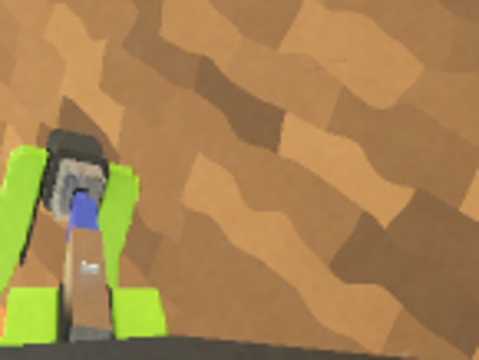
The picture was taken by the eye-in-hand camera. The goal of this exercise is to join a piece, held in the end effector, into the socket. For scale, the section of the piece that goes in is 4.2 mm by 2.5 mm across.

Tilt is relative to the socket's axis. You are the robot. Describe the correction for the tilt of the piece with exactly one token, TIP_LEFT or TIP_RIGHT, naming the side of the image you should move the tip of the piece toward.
TIP_LEFT

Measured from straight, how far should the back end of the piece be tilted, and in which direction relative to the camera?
2°, away from the camera

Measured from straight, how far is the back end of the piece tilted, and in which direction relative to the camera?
2°, toward the camera

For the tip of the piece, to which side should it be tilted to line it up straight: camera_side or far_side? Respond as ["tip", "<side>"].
["tip", "camera_side"]
